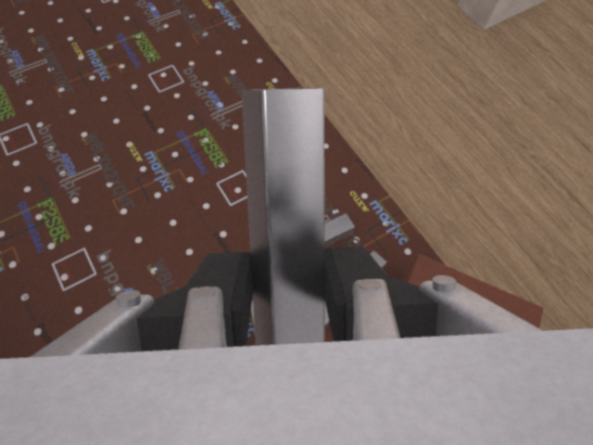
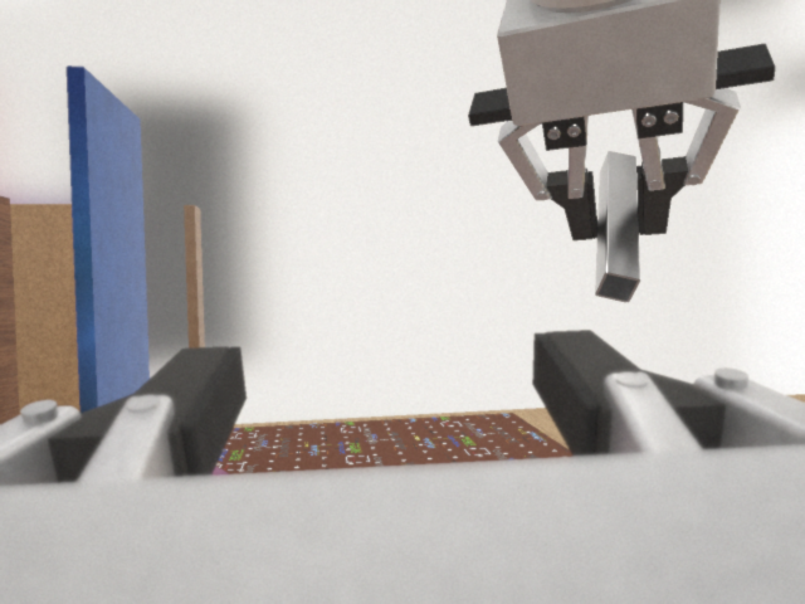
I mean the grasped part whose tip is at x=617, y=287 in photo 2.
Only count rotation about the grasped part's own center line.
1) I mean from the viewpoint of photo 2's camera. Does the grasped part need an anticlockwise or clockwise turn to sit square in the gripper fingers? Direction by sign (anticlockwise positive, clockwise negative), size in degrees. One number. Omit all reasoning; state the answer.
21.5

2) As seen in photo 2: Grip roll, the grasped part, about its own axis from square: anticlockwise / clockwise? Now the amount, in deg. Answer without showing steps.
21.5° clockwise

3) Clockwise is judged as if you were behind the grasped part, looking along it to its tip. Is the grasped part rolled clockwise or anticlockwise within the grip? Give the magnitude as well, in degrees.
21.5° anticlockwise
